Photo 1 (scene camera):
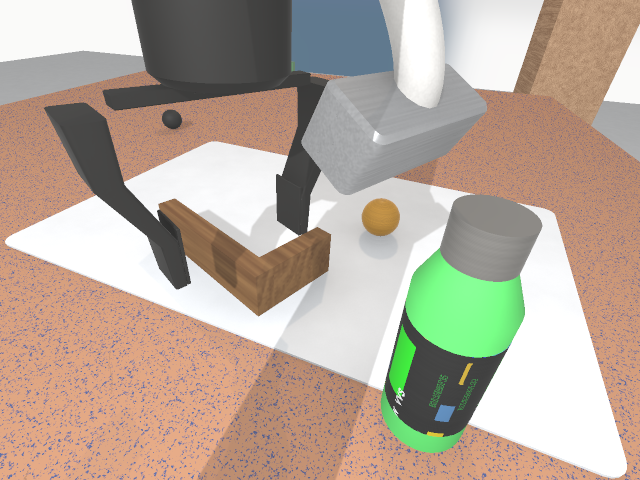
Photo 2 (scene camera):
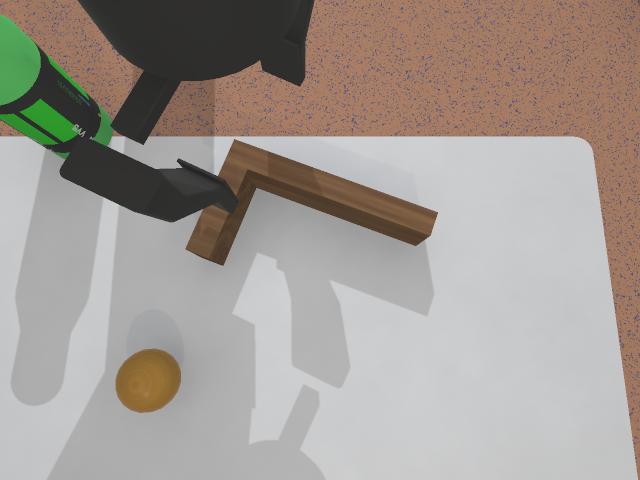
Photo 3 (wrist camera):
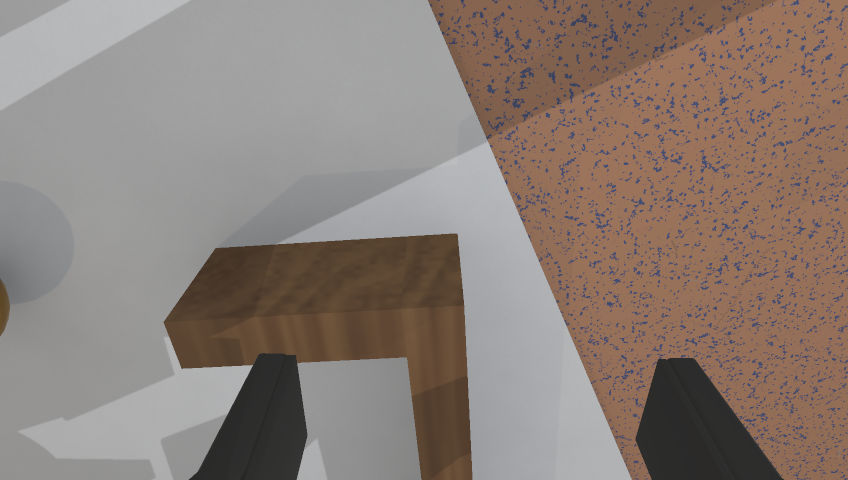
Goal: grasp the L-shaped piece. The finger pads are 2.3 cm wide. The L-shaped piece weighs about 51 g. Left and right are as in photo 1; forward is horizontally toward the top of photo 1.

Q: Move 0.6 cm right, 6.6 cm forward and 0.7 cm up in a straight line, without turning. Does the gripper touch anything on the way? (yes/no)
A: no
